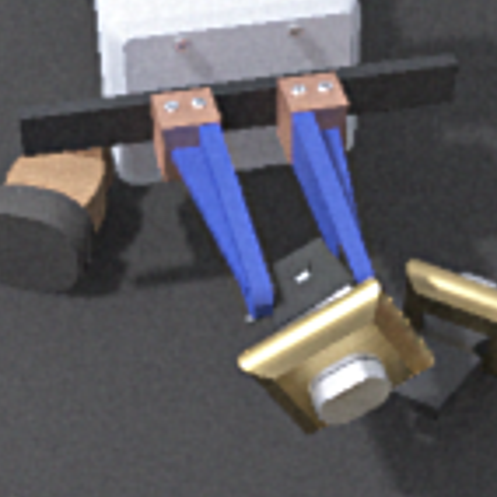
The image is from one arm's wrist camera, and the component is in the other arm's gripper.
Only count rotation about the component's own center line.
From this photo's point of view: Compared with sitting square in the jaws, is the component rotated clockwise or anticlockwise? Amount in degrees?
anticlockwise, 30 degrees
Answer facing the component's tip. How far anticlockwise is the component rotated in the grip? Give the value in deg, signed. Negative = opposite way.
30
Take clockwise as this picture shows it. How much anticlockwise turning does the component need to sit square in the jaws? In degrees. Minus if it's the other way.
-30
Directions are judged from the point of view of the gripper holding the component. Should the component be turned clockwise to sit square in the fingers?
no
